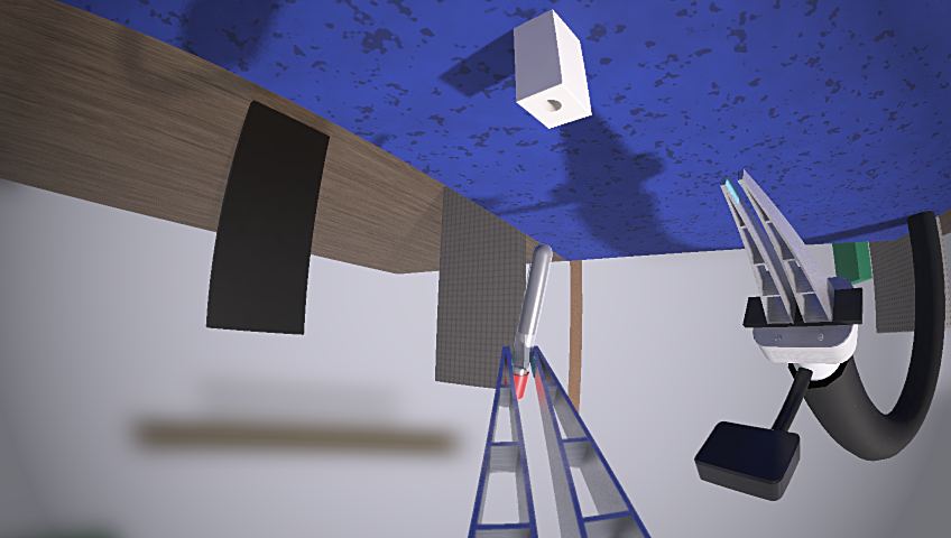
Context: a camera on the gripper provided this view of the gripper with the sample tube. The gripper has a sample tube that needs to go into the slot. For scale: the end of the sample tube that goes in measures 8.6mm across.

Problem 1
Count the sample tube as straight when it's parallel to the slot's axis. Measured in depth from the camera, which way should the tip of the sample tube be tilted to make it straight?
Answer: Away from the camera

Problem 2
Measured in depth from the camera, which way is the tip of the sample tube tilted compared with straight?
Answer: Toward the camera

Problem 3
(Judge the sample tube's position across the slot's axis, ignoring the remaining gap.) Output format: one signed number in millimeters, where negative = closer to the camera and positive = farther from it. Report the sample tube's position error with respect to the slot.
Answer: 5.5

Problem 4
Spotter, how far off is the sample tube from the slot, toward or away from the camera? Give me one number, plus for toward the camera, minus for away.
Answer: -5.5 mm

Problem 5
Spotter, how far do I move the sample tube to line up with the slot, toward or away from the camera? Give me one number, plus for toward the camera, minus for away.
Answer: +5.5 mm

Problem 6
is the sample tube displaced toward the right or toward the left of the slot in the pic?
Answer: toward the left

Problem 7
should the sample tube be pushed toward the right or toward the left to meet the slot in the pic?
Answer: toward the right

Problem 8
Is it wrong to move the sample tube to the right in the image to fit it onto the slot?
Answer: No

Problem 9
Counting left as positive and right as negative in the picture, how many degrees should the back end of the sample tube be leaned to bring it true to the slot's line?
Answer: -11°
